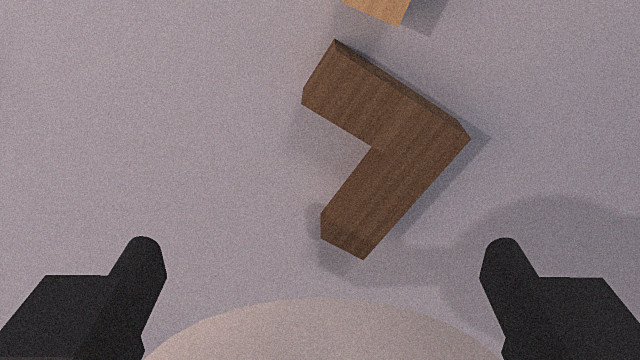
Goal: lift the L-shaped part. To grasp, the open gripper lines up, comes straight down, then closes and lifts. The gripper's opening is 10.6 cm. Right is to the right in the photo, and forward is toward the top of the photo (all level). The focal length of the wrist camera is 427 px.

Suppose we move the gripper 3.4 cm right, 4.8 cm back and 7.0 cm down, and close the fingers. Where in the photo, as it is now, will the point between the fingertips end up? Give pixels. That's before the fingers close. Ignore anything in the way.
(387, 243)

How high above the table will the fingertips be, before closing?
0.5 cm

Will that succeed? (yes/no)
no
